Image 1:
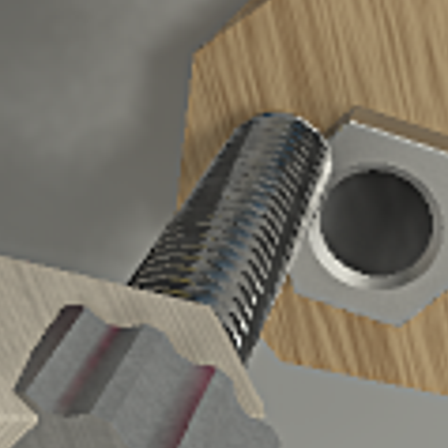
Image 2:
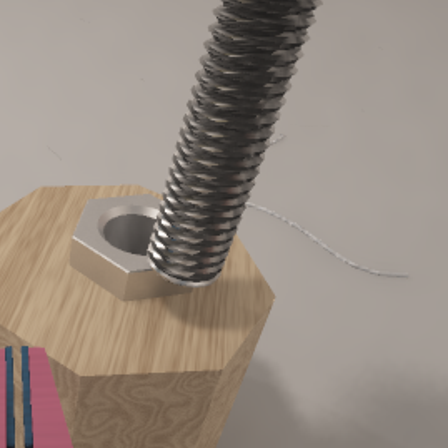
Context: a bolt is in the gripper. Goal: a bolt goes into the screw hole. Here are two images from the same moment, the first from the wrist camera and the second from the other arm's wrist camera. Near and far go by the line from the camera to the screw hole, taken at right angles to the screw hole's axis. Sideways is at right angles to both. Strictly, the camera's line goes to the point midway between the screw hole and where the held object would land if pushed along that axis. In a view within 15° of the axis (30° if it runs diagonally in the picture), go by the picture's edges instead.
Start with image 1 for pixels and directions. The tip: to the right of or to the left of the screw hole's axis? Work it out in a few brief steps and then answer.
Tip at [280, 160], screw hole at [374, 228]
Gap along the axis ≈ 3.2 mm
Pushed straight in, it lands at [283, 155]
Its miss has a component of 112.5 px left
Scale that way ≈ 5.51 px/mm
Offset = 112.5 / 5.51 = 20.4 mm
Answer: Left
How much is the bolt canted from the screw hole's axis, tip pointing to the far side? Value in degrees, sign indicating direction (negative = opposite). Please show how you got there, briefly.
If it were straight, the bolt would be seen about 21° from end-on
It's seen about 25° from end-on
Its back end leans 25 - 21 = 4° to the far side, so its tip points to the near side
Answer: -4
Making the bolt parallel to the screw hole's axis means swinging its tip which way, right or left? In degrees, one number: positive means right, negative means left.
-1
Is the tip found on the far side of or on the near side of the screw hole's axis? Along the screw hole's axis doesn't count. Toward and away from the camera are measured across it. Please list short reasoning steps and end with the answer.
Image 1: tip at [280, 160], screw hole at [374, 228]
Image 2: tip at [182, 265], screw hole at [140, 228]
Let g be the gap along the axis, d the offset away from image 1's camera, and s the offset to the right in image 1
s ≈ -20.4 mm
In image 1 it looks -6.9 mm out along the axis: 0.38 g + 0.92 d + 0.11 s = -6.9
In image 2 it looks -7.3 mm out along the axis: 0.82 g + 0.46 d + 0.34 s = -7.3
Solving: g = 3.1 mm, d = -6.3 mm
Answer: Near side
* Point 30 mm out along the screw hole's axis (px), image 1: [355, 295]
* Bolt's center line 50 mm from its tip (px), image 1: [207, 287]
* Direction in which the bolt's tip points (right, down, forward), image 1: [0.19, -0.50, 0.84]
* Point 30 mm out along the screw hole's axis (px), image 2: [157, 136]
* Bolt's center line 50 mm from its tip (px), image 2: [242, 81]
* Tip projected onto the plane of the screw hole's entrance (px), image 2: [180, 274]
